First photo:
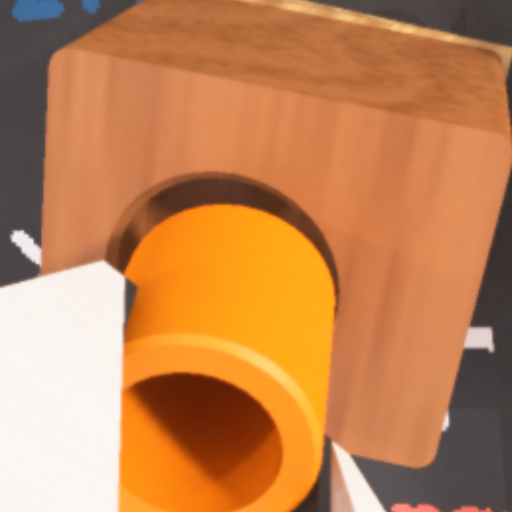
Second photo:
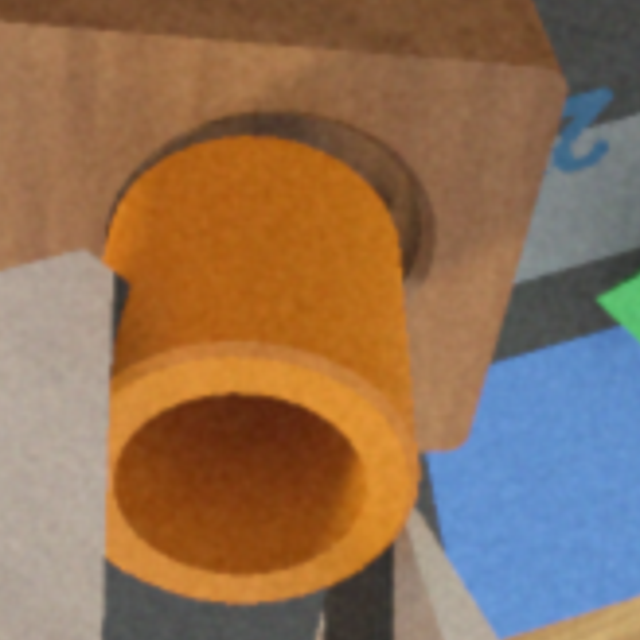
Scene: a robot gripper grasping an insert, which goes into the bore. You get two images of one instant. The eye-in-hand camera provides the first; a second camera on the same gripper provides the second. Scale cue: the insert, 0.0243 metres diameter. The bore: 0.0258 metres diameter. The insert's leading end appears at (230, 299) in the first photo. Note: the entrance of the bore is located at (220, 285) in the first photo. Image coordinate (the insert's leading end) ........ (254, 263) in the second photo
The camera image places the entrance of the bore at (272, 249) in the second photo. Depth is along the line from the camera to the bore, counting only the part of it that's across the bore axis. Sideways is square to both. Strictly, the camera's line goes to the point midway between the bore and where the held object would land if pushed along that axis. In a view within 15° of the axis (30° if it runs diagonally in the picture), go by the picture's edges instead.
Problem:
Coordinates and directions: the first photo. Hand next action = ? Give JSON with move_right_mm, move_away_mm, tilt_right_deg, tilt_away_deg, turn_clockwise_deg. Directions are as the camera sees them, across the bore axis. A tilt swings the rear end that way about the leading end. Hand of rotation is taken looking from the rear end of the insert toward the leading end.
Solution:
{"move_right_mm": -1.7, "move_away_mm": 0.1, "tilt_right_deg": -6, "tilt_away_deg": -2, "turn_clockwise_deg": 0}
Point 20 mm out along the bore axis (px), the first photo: (176, 369)
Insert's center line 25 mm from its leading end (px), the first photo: (194, 434)
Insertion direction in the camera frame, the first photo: [0.12, -0.43, 0.89]
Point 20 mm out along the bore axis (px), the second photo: (288, 415)
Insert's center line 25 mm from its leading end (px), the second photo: (242, 468)
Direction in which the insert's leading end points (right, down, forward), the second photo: [-0.05, -0.59, 0.81]
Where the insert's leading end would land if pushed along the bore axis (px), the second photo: (253, 245)
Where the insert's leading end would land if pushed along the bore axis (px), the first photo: (234, 290)
